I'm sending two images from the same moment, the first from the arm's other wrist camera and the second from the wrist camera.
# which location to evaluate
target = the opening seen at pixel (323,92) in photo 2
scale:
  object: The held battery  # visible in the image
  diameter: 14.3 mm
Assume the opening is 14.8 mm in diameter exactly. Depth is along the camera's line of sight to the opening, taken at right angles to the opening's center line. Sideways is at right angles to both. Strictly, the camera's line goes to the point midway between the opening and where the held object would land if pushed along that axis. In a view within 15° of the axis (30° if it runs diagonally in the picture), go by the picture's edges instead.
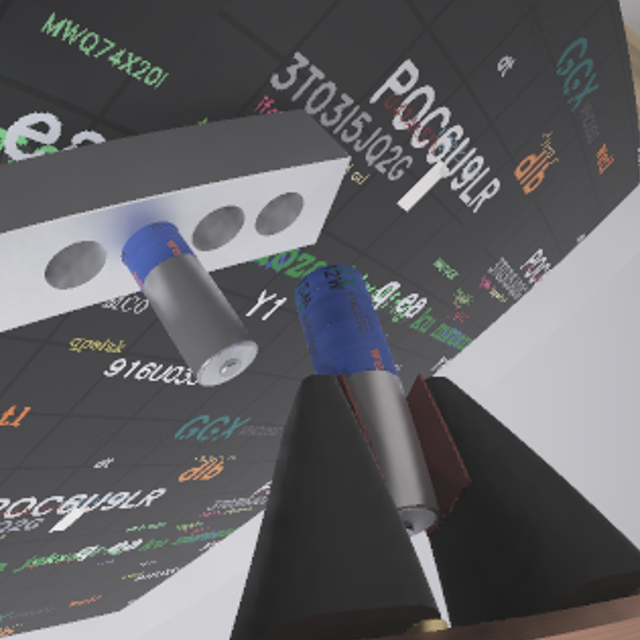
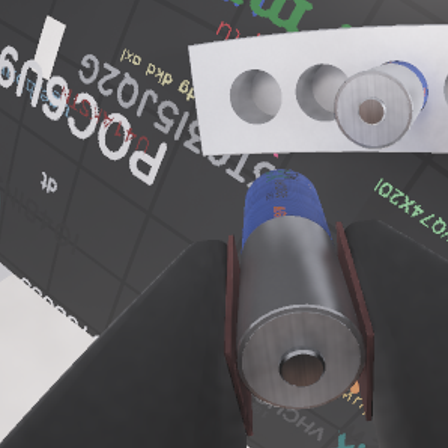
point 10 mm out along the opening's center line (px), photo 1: (240, 257)
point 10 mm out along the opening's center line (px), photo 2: (312, 97)
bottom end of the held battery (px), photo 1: (328, 288)
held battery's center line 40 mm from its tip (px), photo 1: (383, 471)
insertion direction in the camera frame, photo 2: [0.31, -0.44, 0.84]
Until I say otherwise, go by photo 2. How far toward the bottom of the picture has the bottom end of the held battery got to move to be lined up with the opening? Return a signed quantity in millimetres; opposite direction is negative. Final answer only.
-17.4
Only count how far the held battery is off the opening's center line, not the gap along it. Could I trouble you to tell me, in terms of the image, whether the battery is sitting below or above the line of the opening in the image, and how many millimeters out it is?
Below, 17.4 mm
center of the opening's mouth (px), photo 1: (218, 228)
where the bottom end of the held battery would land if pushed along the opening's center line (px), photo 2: (328, 160)
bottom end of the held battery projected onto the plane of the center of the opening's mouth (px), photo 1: (234, 172)
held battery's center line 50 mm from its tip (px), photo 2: (301, 363)
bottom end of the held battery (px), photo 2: (281, 203)
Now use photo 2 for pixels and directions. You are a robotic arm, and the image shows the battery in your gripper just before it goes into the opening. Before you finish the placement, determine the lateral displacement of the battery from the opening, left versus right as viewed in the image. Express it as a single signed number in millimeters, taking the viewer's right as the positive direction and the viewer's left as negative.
+1.5 mm
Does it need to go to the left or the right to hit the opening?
left
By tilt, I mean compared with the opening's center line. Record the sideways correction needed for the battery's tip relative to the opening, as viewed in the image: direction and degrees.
Right, 22°
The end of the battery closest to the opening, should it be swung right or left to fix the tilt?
It should be swung right.
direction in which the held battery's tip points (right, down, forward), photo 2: [-0.06, -0.47, 0.88]
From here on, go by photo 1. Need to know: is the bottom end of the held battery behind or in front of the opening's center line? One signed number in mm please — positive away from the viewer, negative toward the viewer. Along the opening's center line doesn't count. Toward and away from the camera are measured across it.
-13.5
